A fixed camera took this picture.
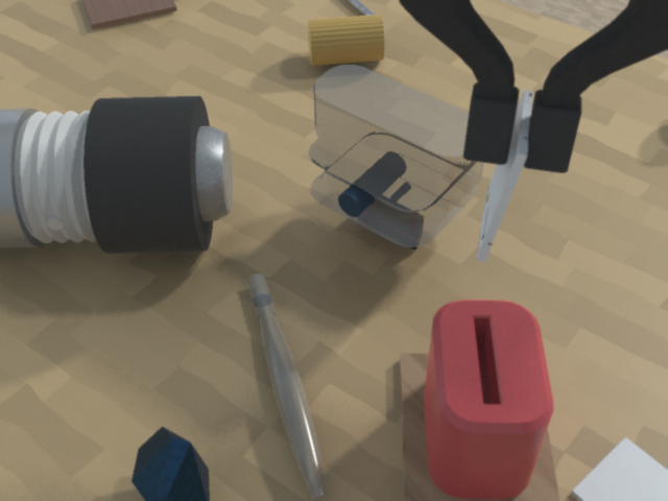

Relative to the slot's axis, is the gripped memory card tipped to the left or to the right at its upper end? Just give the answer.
right

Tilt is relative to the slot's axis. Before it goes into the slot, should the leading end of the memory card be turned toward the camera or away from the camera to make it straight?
away

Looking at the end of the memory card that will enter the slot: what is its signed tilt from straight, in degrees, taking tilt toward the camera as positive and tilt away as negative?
3°

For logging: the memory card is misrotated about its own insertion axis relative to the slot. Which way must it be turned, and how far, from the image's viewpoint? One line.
counterclockwise 12 degrees

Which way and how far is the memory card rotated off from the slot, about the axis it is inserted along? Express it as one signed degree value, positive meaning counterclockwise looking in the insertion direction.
-12°

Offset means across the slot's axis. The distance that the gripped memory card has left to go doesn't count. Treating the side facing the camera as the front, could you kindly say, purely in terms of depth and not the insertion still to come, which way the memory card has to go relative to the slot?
Toward the front

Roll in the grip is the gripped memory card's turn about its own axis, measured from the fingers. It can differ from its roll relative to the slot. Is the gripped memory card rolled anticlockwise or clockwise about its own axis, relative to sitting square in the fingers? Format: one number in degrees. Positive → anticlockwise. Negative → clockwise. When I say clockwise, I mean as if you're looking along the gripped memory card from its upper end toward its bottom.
0

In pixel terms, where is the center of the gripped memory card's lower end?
[485, 227]

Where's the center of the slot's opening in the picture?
[486, 358]

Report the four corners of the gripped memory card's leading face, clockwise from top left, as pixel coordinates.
[485, 194], [493, 196], [484, 262], [475, 260]

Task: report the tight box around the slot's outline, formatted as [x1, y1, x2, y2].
[473, 316, 501, 403]

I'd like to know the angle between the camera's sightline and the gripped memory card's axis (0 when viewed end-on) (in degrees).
49°

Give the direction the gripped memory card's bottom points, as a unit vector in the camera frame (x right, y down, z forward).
[-0.14, 0.69, 0.71]

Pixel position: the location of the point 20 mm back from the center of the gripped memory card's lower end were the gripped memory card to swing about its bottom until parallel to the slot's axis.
[496, 164]

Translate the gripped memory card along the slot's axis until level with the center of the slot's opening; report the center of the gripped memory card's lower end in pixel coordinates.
[472, 299]

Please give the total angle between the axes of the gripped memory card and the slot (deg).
9°
